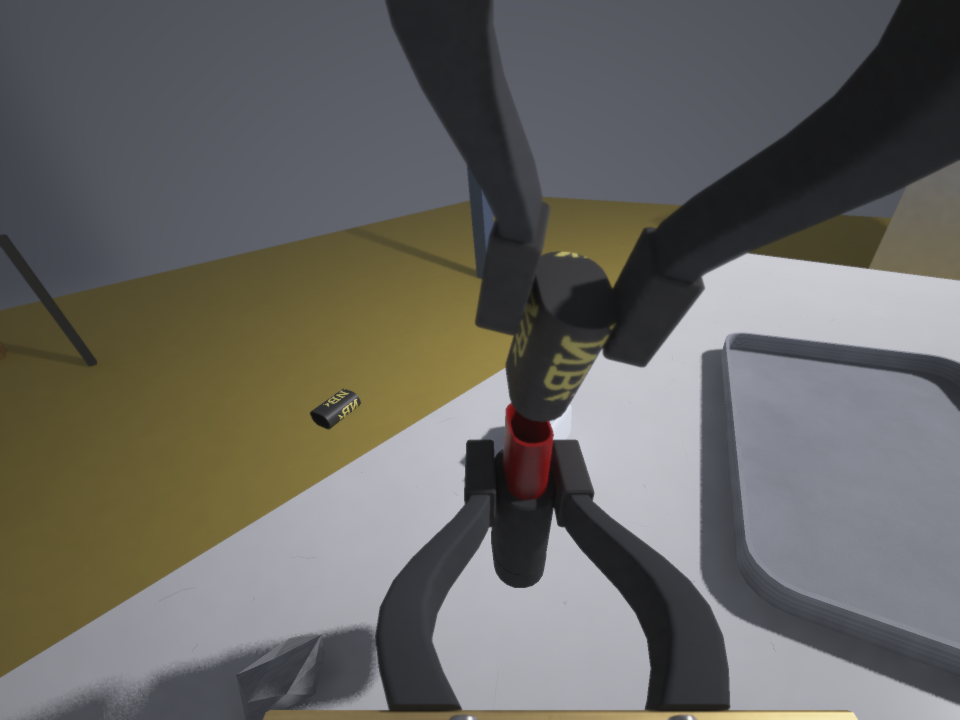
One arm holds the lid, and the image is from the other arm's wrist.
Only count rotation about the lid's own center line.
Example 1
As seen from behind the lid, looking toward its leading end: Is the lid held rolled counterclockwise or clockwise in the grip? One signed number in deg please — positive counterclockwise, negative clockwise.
16

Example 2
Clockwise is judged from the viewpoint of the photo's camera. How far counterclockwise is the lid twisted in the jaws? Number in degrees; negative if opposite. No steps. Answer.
16

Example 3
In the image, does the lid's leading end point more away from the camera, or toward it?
Away

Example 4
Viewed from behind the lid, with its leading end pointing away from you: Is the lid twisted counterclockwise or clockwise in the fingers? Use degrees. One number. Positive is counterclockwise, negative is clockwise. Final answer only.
16
